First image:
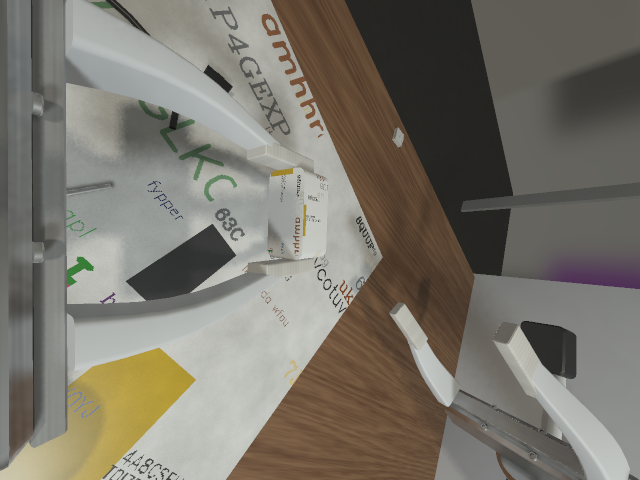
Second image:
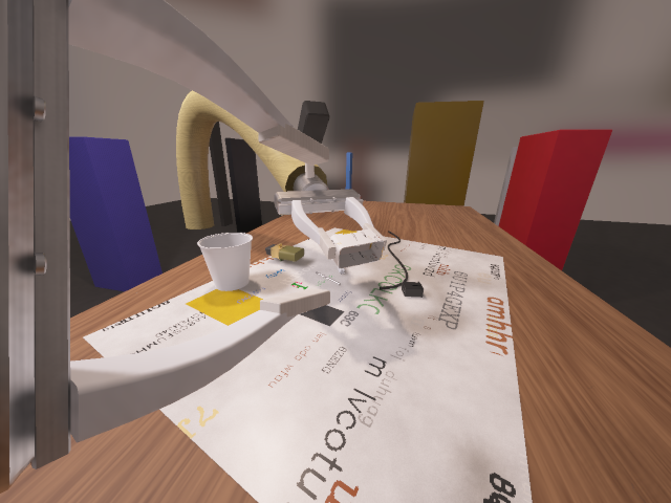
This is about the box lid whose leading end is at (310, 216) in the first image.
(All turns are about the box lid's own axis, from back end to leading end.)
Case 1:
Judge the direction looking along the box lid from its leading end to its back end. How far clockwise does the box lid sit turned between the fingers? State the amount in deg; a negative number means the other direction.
-3
